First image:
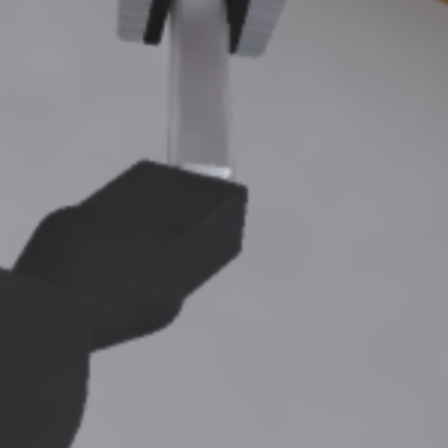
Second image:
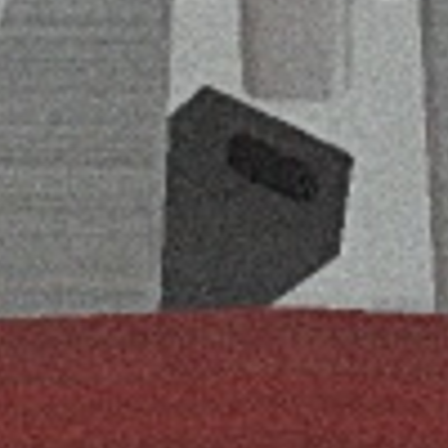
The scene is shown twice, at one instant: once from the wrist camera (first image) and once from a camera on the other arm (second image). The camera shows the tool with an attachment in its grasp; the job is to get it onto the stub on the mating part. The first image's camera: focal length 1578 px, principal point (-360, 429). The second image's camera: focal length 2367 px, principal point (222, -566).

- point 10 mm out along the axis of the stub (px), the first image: (203, 244)
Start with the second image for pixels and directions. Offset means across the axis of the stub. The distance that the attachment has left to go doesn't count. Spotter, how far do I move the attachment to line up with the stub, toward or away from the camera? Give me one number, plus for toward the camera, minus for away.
-1.5 mm
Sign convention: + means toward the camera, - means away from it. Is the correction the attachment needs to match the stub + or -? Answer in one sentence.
The correction is -.
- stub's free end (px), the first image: (201, 180)
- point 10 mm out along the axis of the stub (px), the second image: (296, 170)
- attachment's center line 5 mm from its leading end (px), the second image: (228, 203)
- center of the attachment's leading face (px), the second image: (272, 168)
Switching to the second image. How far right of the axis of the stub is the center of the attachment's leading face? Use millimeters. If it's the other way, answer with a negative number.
-1.3
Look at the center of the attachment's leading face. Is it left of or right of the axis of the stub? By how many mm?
left, 1.3 mm
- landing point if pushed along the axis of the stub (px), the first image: (190, 163)
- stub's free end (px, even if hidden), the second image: (296, 85)
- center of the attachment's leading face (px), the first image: (191, 205)
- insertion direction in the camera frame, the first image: [0.24, -0.66, 0.72]
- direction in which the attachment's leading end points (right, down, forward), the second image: [0.49, -0.60, -0.64]
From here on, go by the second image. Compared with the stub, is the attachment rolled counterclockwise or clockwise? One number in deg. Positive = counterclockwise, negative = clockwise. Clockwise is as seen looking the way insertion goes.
10
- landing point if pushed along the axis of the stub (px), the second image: (271, 111)
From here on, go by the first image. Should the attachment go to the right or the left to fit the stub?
It should go to the right.
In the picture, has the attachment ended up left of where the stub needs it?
Yes
